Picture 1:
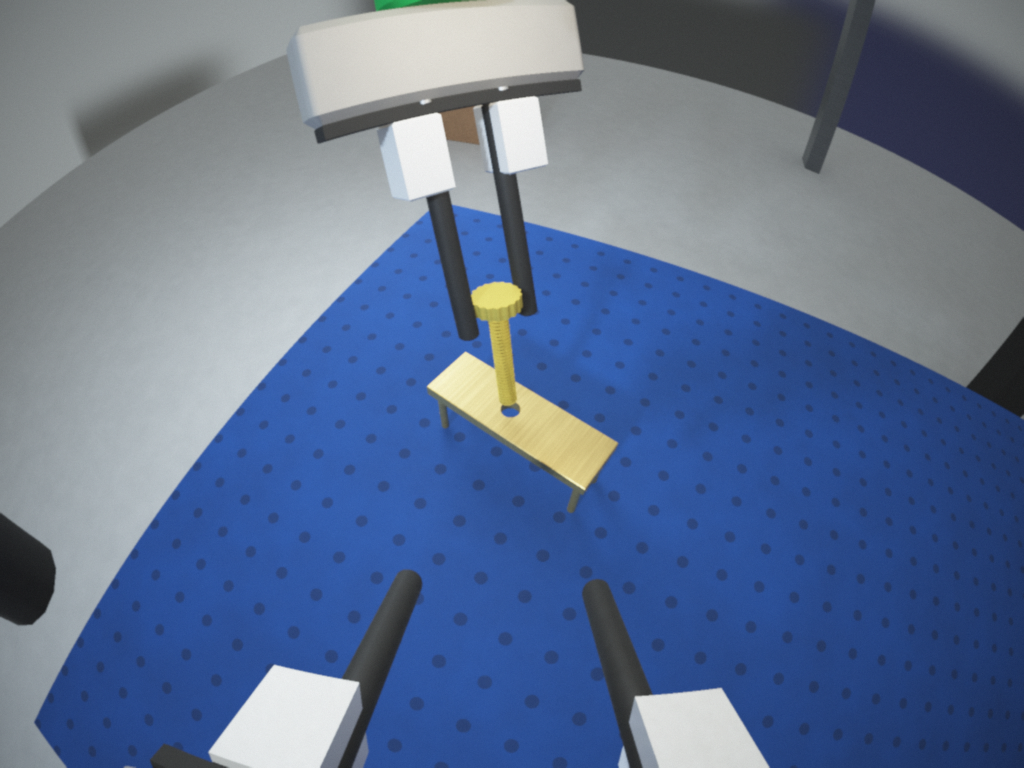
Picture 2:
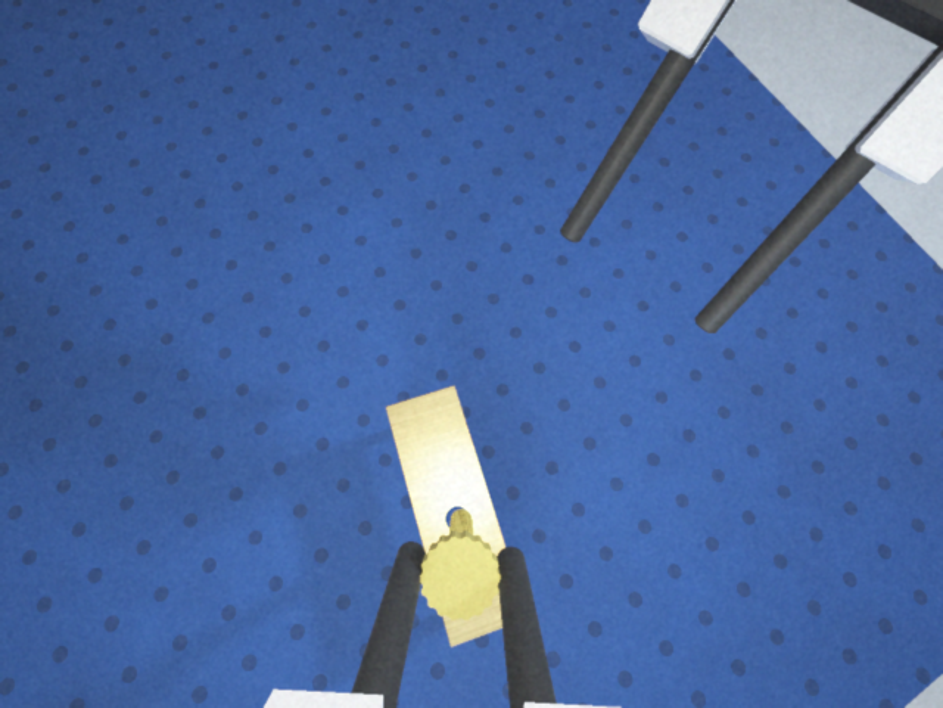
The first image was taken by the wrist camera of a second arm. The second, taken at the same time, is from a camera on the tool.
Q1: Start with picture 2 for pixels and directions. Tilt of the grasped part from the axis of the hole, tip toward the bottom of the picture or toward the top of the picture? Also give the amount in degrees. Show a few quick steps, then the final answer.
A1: Tip at [461, 520]
50 mm back along its center line: [460, 559]
If it were straight, that would be at [461, 528]
The difference has a component of 31.0 px toward the bottom of the picture
At about 3.22 px/mm, that's 31.0 / 3.22 = 9.6 mm
Its rear end leans asin(9.6 / 50) = 11° that way, so its tip points toward the top of the picture
Answer: Up, 11°
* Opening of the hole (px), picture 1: [510, 409]
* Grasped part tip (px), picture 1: [508, 399]
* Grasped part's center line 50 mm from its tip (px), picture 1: [499, 324]
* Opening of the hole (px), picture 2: [457, 518]
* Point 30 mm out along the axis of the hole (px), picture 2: [456, 523]
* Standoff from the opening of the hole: 10.2 mm
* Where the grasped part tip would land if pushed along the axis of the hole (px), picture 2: [461, 518]
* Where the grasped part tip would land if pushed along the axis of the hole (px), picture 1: [507, 410]
